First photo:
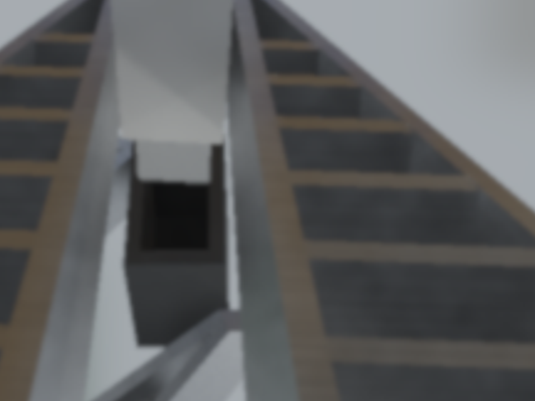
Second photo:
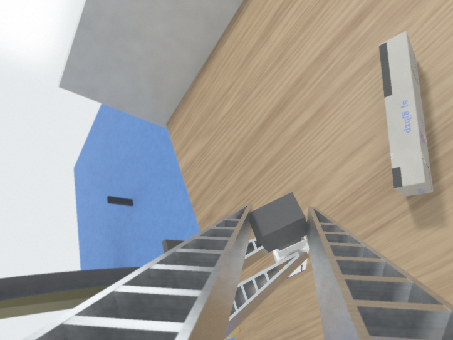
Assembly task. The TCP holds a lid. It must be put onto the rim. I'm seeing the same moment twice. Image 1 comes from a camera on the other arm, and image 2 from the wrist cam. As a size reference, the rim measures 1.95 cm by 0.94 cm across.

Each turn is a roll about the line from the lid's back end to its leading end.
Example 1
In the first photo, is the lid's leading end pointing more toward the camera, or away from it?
toward
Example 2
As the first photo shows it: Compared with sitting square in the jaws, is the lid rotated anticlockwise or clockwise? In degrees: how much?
clockwise, 24.8°
